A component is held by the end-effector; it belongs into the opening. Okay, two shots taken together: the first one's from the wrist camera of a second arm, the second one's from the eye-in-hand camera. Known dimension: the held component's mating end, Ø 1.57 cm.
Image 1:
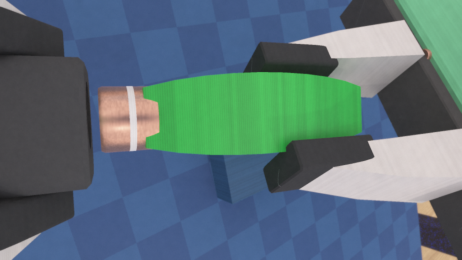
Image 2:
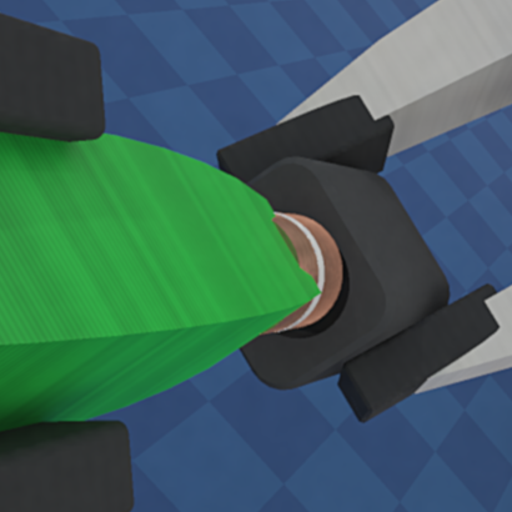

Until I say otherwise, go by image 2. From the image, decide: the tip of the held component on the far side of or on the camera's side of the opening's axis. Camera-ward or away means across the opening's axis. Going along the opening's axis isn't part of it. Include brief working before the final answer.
Image 2: tip at (291, 270), opening at (296, 282)
Image 1: tip at (99, 119), opening at (88, 115)
Let g be the gap along the axis, d the offset away from image 2's camera, and s the offset downward in image 2
s ≈ -1.7 mm
In image 2 it looks 0.5 mm out along the axis: 0.47 g + 0.88 d + 0.01 s = 0.5
In image 1 it looks 2.3 mm out along the axis: 1.0 g + 0.04 d + 0.02 s = 2.3
Solving: g = 2.4 mm, d = -0.7 mm
=> camera's side
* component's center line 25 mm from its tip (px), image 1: (201, 115)
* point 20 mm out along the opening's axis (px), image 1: (172, 112)
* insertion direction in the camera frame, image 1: [-0.93, 0.05, -0.37]
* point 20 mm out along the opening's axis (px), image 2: (214, 289)
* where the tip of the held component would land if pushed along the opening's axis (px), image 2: (300, 270)
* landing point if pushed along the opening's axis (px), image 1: (88, 120)

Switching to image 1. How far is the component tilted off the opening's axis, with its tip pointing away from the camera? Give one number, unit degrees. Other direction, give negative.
0
